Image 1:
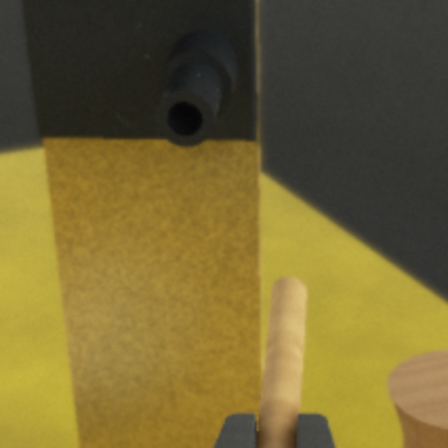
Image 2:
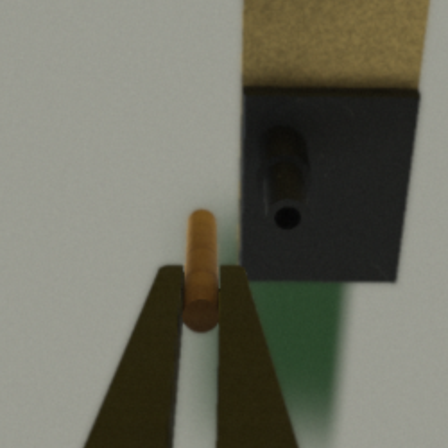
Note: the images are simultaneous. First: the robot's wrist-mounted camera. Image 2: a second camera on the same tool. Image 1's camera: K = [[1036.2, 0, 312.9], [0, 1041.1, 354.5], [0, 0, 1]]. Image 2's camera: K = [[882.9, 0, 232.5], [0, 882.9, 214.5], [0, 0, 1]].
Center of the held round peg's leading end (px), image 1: (289, 291)
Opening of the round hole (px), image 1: (184, 119)
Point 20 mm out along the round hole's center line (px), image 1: (171, 157)
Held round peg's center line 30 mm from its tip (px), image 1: (278, 425)
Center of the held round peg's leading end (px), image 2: (201, 222)
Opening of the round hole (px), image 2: (287, 218)
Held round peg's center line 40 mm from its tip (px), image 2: (201, 312)
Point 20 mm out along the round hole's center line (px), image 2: (292, 265)
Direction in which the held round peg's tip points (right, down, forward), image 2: [-0.03, -0.33, 0.94]
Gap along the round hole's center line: 32 mm
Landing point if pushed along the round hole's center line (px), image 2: (206, 150)
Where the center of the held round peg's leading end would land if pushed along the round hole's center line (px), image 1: (292, 213)

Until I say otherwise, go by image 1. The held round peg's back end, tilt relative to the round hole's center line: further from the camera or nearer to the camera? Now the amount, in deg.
Further, 11.0°

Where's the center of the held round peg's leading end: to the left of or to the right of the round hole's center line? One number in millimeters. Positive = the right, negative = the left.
22

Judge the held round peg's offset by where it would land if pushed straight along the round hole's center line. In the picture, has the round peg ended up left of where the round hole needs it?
No

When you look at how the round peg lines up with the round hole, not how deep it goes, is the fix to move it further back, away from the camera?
No

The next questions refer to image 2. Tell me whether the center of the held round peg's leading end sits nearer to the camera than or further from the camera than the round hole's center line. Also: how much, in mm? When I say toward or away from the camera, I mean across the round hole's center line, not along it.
Nearer, 18 mm

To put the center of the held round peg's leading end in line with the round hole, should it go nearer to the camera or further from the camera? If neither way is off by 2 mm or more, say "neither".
Further

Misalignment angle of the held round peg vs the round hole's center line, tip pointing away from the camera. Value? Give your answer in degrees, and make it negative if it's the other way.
10.7

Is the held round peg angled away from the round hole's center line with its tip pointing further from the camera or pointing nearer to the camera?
Further
